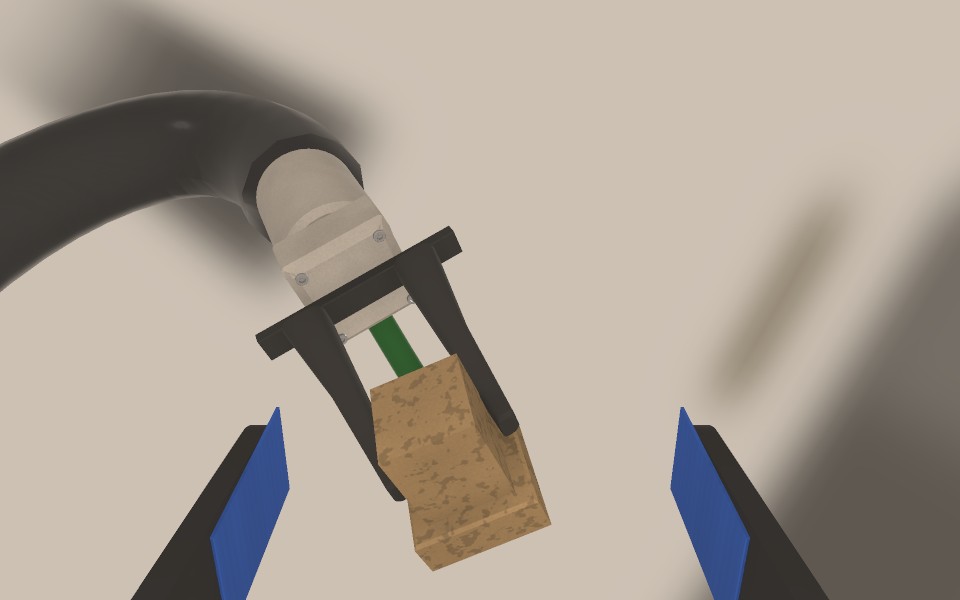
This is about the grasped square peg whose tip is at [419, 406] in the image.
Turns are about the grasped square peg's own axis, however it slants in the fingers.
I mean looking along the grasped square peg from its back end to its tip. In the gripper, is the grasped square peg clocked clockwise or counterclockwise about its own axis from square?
Counterclockwise

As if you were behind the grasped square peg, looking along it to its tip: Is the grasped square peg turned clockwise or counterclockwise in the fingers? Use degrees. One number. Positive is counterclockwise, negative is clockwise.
13.6

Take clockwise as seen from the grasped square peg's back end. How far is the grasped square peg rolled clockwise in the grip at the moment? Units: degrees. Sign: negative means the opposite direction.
-13.6

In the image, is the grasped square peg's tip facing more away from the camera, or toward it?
Toward
